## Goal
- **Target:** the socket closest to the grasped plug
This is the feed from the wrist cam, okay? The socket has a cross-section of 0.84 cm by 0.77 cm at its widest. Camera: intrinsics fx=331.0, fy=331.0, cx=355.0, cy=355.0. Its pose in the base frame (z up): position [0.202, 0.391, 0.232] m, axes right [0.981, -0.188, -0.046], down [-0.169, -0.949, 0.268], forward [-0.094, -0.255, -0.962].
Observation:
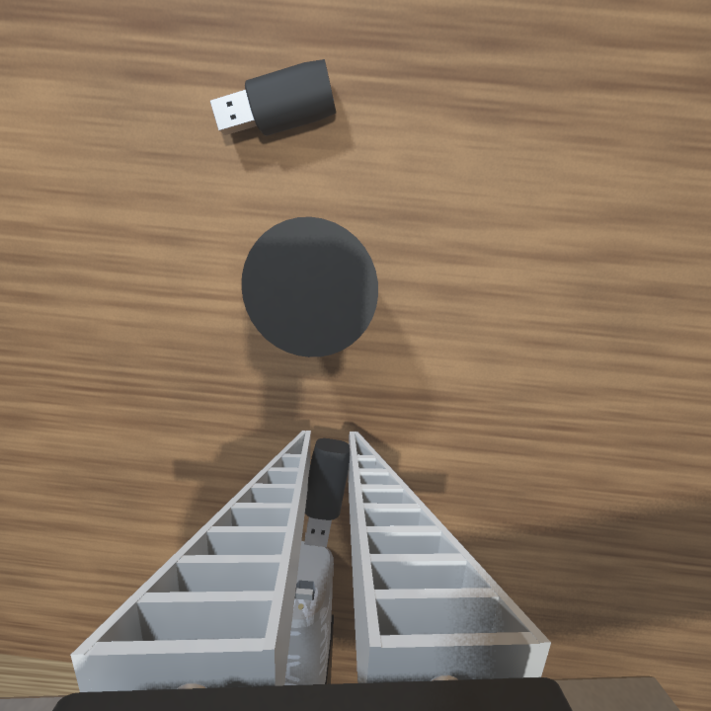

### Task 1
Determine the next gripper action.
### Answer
Swing the grasped plug's tail end 8° left and 7° to the near side, pivoting on its tip. Twist it 6° clockwise, as seen from its tail end. Move the grasped plug 3.9 mm left and 0.7 mm to the far side. Then push it straight in.
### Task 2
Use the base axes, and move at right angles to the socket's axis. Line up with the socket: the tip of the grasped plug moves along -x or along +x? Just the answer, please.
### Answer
-x
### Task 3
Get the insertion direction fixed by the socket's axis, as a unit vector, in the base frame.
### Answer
[-0.24, -0.97, 0.00]
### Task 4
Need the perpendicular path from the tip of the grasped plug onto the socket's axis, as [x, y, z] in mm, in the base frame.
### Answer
[-3.8, 0.9, -0.1]
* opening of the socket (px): (304,589)
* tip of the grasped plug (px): (315,539)
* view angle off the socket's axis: 39°
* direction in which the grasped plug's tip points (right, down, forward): [-0.18, 0.98, 0.13]
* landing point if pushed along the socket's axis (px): (314,590)
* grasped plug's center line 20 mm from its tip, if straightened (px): (316,492)
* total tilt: 11°
